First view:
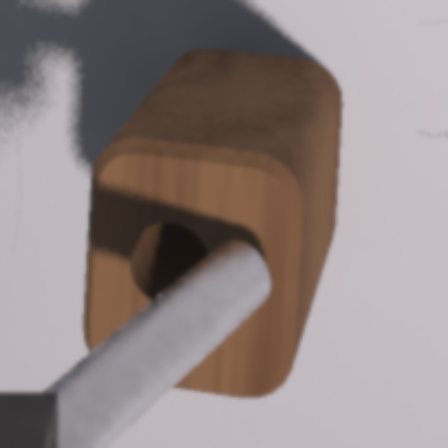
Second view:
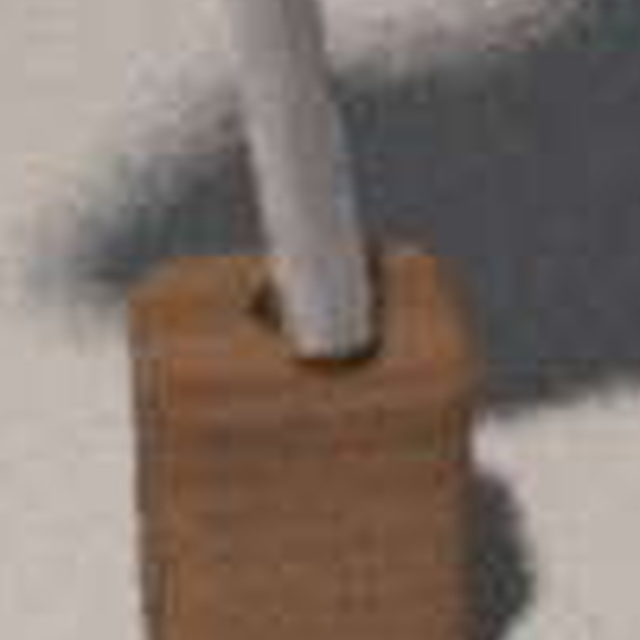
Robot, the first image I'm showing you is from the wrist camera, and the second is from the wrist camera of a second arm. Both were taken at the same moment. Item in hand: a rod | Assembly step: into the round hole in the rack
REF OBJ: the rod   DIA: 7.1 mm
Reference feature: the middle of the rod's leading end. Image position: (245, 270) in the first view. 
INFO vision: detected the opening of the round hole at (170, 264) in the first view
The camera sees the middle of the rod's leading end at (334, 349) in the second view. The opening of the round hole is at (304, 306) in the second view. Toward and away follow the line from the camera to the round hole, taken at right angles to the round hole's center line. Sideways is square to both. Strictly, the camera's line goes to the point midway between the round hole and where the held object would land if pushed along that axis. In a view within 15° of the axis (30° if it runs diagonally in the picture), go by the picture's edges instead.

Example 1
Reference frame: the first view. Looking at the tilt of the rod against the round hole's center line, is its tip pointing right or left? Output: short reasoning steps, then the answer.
Tip at (245, 270)
20 mm back along its center line: (118, 381)
If it were straight, that would be at (198, 378)
The difference has a component of 70.2 px left
At about 11.33 px/mm, that's 70.2 / 11.33 = 6.2 mm
Its tail end leans asin(6.2 / 20) = 18° that way, so its tip points right
Answer: Right

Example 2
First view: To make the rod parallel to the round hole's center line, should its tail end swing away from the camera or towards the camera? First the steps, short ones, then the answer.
Tip at (245, 270)
20 mm back along its center line: (118, 381)
If it were straight, that would be at (198, 378)
The difference has a component of 55.7 px away from the camera
At about 10.67 px/mm, that's 55.7 / 10.67 = 5.2 mm
Its tail end leans asin(5.2 / 20) = 15° that way, so its tip points towards the camera
Answer: Towards

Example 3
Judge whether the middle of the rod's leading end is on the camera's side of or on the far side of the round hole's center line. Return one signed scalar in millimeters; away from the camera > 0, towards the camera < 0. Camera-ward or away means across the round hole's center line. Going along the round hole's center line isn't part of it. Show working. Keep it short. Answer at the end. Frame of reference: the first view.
The first view: tip at (245, 270), round hole at (170, 264)
The second view: tip at (334, 349), round hole at (304, 306)
Let g be the gap along the axis, d the offset away from the first view's camera, and s the offset to the right in the first view
s ≈ 7.2 mm
In the first view it looks -3.4 mm out along the axis: 0.49 g + 0.87 d - 0.04 s = -3.4
In the second view it looks -3.3 mm out along the axis: 0.84 g + 0.14 d - 0.52 s = -3.3
Solving: g = 1.2 mm, d = -4.3 mm
Answer: -4.3

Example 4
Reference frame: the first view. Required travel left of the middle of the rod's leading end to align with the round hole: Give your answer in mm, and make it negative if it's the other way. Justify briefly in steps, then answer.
Tip at (245, 270), round hole at (170, 264)
Gap along the axis ≈ 1.3 mm
Pushed straight in, it lands at (248, 264)
Its miss has a component of 69.9 px right
Scale that way ≈ 9.65 px/mm
Offset = 69.9 / 9.65 = 7.2 mm
Answer: 7.2
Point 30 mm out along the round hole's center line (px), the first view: (74, 436)
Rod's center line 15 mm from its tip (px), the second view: (299, 158)
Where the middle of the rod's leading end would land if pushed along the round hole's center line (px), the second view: (334, 363)

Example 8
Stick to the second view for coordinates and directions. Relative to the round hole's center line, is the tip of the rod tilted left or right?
Right
